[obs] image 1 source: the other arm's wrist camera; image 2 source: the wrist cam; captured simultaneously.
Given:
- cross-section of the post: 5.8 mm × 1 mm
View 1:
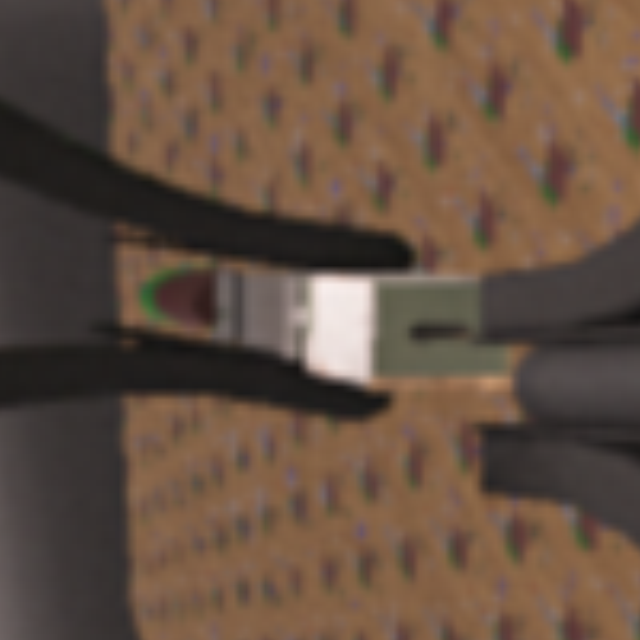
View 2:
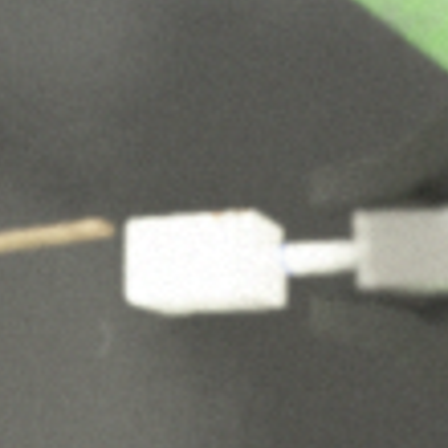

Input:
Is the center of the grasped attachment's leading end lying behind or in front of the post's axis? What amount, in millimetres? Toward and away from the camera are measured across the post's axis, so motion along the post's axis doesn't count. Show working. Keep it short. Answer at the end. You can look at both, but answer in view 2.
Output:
View 2: leading end at (147, 268), post at (105, 227)
View 1: leading end at (440, 332), post at (397, 384)
Let g be the gap along the axis, d the offset away from view 2's camera, and s the offset downward in view 2
s ≈ 5.5 mm
In view 2 it looks 4.3 mm out along the axis: 0.97 g + 0.25 d = 4.3
In view 1 it looks -3.9 mm out along the axis: 0.33 g - 0.93 d - 0.14 s = -3.9
Solving: g = 3.3 mm, d = 4.5 mm
So: Behind, 4.5 mm
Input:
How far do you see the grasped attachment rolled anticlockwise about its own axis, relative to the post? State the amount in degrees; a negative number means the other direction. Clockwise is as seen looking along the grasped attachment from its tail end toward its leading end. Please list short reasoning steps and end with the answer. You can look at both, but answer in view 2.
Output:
Across its leading end, its midline runs from (147, 230) to (148, 306)
Matched to the post, that would run from (146, 229) to (148, 307)
So it's rolled about 2° clockwise
So: -2
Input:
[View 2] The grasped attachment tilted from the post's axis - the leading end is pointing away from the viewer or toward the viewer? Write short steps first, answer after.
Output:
If it were straight, the grasped attachment would be seen about 77° from end-on
It's seen about 71° from end-on
Its tail end leans 77 - 71 = 6° toward the viewer, so its leading end points away from the viewer
So: Away
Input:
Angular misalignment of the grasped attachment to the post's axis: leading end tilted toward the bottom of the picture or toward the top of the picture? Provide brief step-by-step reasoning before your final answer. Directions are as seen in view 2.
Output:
Leading end at (147, 268)
30 mm back along its center line: (398, 252)
If it were straight, that would be at (399, 233)
The difference has a component of 18.7 px toward the bottom of the picture
At about 8.78 px/mm, that's 18.7 / 8.78 = 2.1 mm
Its tail end leans asin(2.1 / 30) = 4° that way, so its leading end points toward the top of the picture
So: Up
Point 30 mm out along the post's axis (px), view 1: (300, 384)
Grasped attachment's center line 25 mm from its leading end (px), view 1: (335, 316)
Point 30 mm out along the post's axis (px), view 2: (361, 190)
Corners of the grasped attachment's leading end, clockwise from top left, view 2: (127, 221), (165, 238), (166, 312), (128, 301)
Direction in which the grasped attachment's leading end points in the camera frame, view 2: [-0.95, 0.06, 0.31]
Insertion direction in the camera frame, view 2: [-0.97, 0.14, 0.22]
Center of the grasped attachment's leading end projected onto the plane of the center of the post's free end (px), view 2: (121, 272)
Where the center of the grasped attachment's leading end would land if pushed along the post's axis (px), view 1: (453, 331)
